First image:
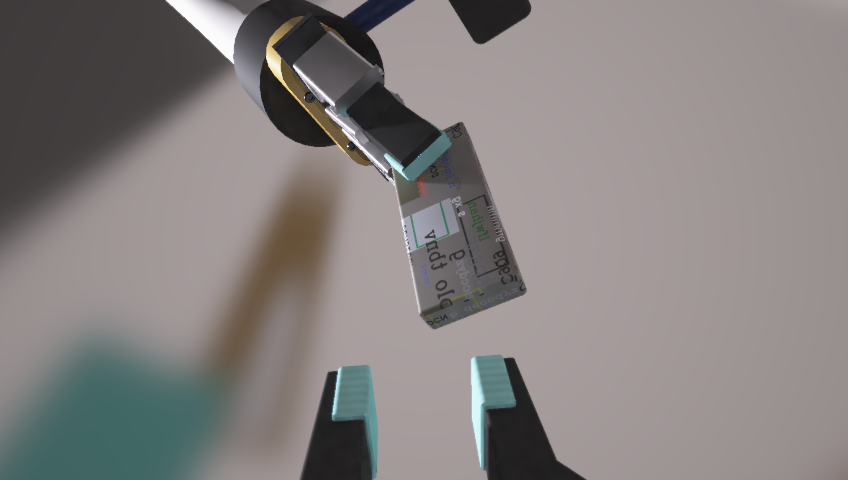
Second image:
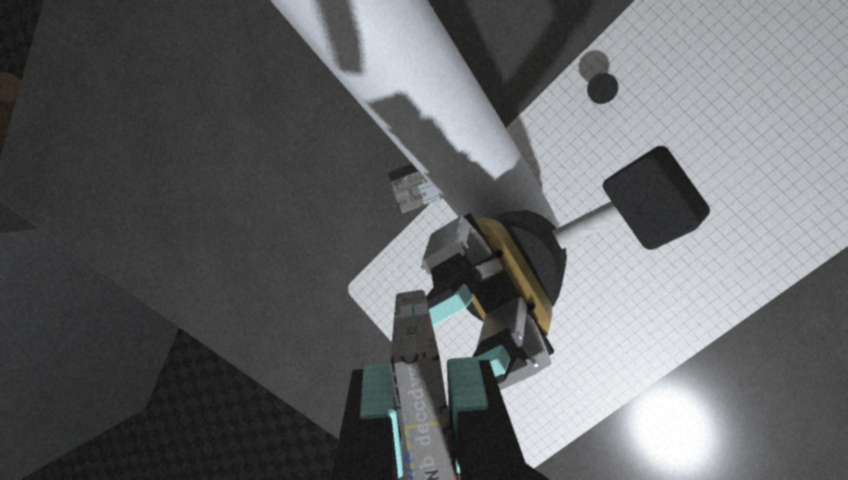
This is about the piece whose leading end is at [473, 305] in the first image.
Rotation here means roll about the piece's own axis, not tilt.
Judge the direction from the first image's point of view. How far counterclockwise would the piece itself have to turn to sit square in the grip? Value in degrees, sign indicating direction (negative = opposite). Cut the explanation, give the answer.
5

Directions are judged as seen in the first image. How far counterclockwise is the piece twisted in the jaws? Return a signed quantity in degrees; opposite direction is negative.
-5
